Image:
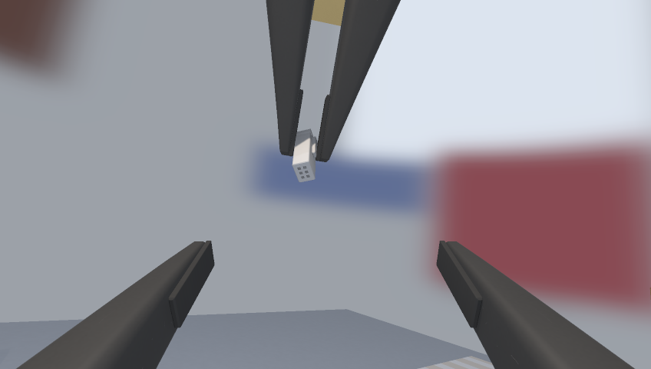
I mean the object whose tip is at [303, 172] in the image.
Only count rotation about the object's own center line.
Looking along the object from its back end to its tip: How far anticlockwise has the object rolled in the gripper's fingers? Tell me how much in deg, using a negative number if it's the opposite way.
-25

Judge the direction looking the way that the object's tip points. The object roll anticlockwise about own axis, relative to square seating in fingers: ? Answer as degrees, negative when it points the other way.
-25

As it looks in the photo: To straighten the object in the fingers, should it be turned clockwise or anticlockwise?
Clockwise

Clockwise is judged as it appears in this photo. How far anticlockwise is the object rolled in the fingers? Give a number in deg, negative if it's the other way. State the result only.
25
